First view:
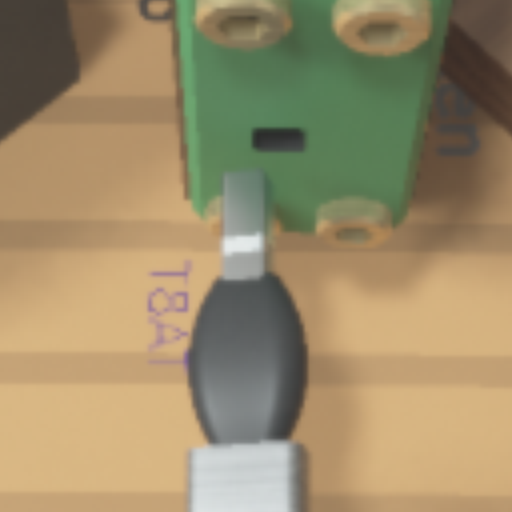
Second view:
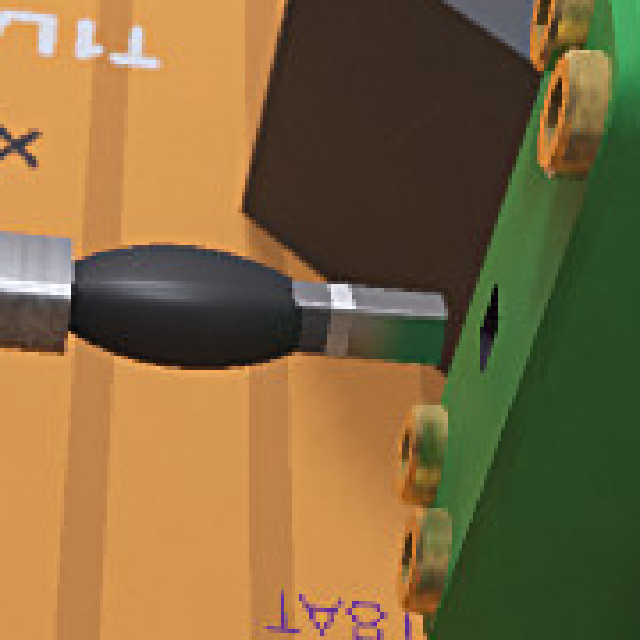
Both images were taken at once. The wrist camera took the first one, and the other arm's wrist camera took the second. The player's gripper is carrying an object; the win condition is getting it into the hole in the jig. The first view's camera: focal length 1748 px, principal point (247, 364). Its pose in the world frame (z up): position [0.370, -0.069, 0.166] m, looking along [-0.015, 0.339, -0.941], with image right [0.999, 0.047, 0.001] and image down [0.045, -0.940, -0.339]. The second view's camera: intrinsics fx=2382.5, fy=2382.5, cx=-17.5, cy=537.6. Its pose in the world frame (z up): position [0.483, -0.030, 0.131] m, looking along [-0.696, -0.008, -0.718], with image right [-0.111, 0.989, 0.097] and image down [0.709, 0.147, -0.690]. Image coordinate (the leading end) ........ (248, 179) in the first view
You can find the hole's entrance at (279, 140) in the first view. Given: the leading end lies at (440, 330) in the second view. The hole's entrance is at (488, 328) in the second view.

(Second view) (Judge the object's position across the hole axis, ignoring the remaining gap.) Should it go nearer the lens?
Yes
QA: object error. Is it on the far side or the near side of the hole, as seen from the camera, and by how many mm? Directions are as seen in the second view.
Far side, 3.6 mm
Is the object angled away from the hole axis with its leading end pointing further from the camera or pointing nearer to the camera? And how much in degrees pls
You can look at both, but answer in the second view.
further, 1°
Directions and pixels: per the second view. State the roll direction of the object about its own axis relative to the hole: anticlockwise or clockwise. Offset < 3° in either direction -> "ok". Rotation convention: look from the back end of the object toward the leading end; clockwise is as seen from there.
anticlockwise
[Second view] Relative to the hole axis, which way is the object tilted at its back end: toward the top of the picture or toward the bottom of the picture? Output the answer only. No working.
down
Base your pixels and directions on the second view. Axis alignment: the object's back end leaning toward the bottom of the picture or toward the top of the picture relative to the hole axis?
down
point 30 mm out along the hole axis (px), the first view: (263, 495)
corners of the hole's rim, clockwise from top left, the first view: (254, 127), (305, 129), (304, 152), (253, 150)
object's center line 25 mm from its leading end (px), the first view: (248, 472)
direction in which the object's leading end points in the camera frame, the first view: [0.00, -0.95, 0.31]
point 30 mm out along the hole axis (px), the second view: (2, 256)
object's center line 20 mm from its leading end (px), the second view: (121, 300)
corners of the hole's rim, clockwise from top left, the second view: (496, 281), (498, 325), (481, 376), (479, 332)
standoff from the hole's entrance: 2.3 mm
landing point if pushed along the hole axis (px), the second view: (476, 336)
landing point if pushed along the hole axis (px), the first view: (249, 153)
